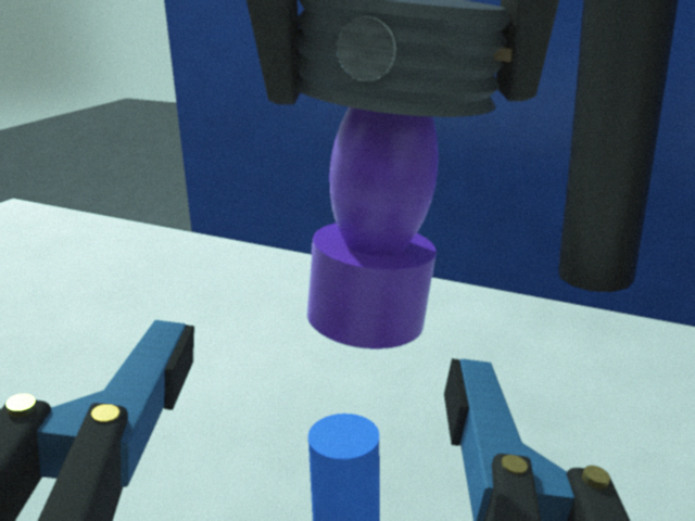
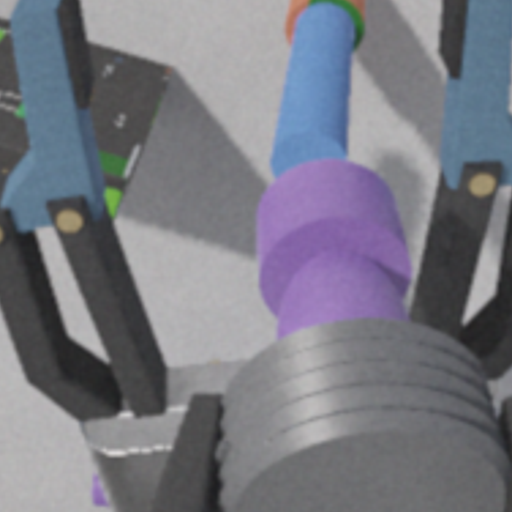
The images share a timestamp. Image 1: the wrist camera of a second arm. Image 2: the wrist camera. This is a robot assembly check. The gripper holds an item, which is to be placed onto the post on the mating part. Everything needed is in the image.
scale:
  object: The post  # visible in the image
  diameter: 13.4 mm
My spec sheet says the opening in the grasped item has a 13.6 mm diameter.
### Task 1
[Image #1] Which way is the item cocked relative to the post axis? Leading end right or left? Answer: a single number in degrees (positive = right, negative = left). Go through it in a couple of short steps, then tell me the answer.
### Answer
Leading end at [365, 319]
50 mm back along its center line: [401, 26]
If it were straight, that would be at [361, 25]
The difference has a component of 39.9 px right
At about 6.68 px/mm, that's 39.9 / 6.68 = 6.0 mm
Its tail end leans asin(6.0 / 50) = 7° that way, so its leading end points left
=> -7

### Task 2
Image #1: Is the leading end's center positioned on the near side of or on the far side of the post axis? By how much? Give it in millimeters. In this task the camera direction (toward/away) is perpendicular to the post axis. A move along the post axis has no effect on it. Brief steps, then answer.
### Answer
Image #1: leading end at [365, 319], post at [343, 434]
Image #2: leading end at [327, 217], post at [308, 164]
Let g be the gap along the axis, d the offset away from image #1's camera, and s the offset to the right in image #1
s ≈ 4.3 mm
In image #1 it looks 19.9 mm out along the axis: 0.79 g + 0.61 d - 0.01 s = 19.9
In image #2 it looks 7.6 mm out along the axis: 0.54 g - 0.83 d - 0.13 s = 7.6
Solving: g = 21.9 mm, d = 4.4 mm
=> far side, 4.4 mm
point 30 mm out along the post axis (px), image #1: [339, 290]
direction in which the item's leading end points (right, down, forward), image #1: [-0.10, 0.91, 0.40]
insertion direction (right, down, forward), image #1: [0.02, 0.91, 0.40]
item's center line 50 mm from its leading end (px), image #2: [365, 489]
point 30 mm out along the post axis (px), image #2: [297, 274]
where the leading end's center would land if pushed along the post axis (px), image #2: [332, 143]
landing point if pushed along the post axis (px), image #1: [366, 420]

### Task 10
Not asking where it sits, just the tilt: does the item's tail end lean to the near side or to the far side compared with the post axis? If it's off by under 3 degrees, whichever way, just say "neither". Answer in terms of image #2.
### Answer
neither

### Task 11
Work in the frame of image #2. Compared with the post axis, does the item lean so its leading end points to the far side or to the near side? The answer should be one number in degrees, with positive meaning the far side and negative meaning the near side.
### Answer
1

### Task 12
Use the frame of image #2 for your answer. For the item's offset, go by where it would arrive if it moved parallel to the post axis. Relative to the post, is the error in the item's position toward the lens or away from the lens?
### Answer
Toward the lens

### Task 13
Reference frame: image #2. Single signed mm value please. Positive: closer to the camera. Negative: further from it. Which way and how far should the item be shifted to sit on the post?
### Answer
-4.9
